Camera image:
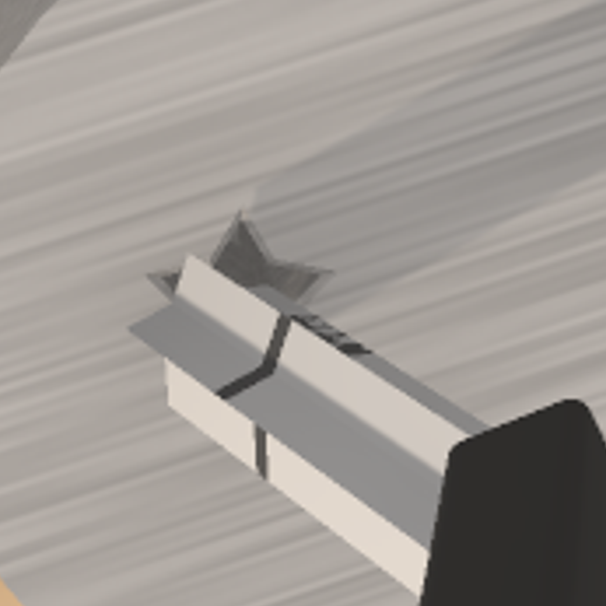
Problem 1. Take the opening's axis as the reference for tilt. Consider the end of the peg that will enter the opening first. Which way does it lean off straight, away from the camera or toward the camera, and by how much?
Toward the camera, 5°
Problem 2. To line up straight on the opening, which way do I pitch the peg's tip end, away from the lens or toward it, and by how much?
Away from the lens, 5°
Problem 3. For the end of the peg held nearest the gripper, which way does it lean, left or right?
right
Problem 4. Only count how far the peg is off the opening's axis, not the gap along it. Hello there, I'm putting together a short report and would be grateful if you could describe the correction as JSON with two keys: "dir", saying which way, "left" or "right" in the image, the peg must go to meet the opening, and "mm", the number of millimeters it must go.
{"dir": "right", "mm": 3.7}
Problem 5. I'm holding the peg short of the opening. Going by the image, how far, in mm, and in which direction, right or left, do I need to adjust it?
3.7 mm, right
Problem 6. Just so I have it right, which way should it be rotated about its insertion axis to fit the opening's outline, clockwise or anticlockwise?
Clockwise
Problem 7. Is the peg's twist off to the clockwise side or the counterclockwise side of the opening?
counterclockwise
